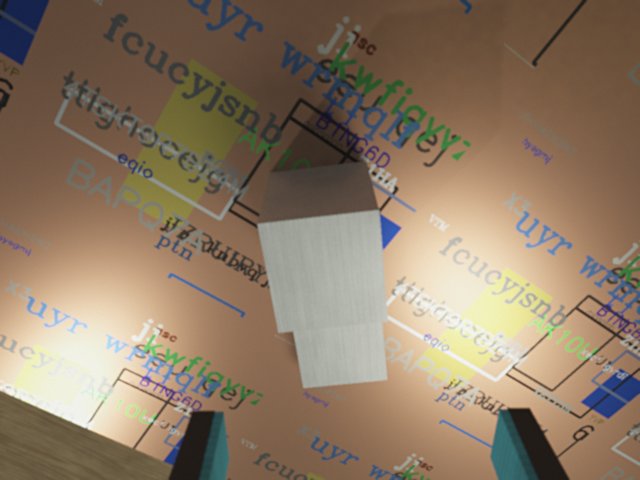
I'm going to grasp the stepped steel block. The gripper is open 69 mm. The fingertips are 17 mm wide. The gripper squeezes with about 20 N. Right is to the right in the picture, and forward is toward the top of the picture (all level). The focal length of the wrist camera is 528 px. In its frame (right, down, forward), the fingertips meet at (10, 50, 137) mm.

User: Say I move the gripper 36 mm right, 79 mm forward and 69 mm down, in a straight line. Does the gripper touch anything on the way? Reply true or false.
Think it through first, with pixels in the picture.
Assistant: Path of the gripper's tip: (360, 433) to (471, 73)
Height above the table: 107 mm to 38 mm
Nothing is in the way.
Answer: false
